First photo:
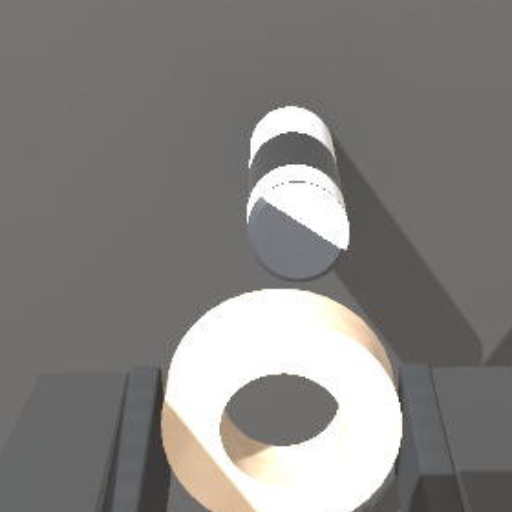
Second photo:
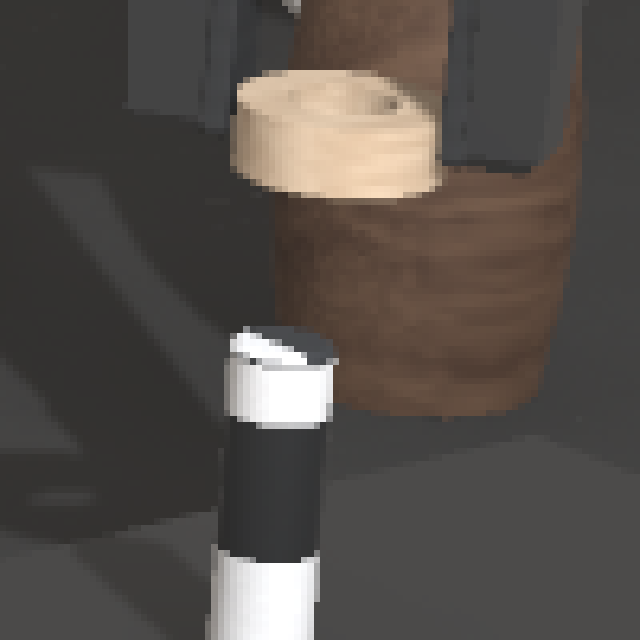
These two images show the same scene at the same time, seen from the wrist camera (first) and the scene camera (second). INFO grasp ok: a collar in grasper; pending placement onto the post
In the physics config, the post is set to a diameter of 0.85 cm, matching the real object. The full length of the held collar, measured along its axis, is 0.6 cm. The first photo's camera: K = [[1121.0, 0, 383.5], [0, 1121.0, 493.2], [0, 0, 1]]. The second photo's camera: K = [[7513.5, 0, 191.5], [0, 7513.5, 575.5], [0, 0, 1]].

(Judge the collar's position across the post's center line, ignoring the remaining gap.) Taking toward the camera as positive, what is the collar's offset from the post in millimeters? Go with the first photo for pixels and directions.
-8.5 mm
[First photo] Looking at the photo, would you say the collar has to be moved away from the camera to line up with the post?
No
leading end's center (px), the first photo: (281, 394)
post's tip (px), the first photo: (298, 235)
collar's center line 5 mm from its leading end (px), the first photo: (282, 424)
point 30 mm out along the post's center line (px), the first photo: (309, 397)
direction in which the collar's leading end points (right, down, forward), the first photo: [-0.09, -0.52, 0.85]
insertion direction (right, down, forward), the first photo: [-0.09, -0.52, 0.85]
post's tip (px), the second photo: (283, 340)
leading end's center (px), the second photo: (338, 171)
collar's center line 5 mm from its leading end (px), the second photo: (343, 111)
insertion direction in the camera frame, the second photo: [-0.07, 0.94, 0.33]
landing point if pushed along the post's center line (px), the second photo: (326, 314)
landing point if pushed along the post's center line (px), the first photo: (280, 332)
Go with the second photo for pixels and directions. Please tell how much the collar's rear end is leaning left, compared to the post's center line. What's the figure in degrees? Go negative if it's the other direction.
0
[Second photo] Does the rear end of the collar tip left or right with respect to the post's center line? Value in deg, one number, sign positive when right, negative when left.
0
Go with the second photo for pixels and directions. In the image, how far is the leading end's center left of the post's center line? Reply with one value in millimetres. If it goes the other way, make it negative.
-3.3
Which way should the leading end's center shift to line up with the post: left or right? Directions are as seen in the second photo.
left
